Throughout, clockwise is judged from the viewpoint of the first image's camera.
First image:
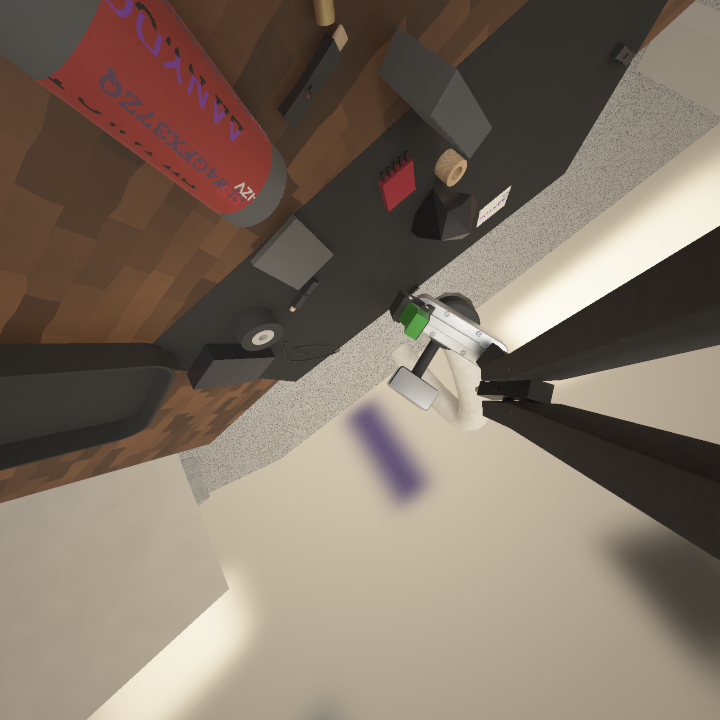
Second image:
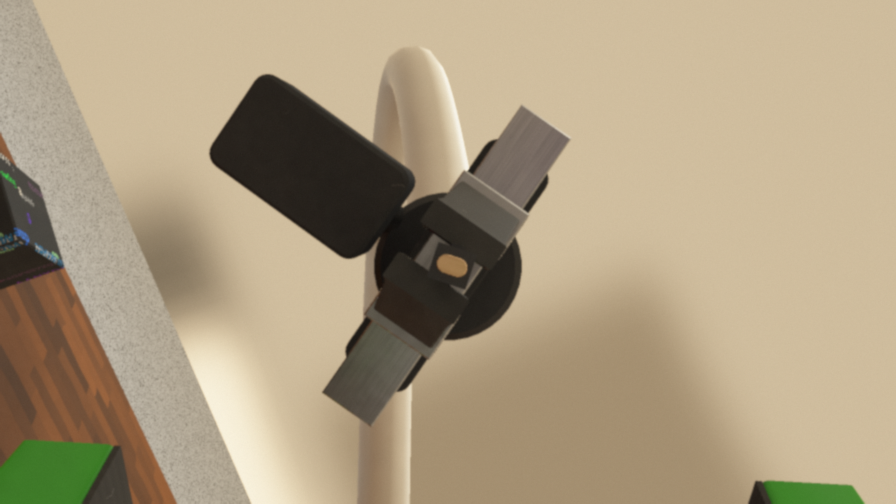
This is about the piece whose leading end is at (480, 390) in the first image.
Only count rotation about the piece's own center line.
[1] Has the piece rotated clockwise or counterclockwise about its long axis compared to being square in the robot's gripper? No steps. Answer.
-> clockwise

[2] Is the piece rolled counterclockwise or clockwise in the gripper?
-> clockwise

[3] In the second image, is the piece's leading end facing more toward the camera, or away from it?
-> toward
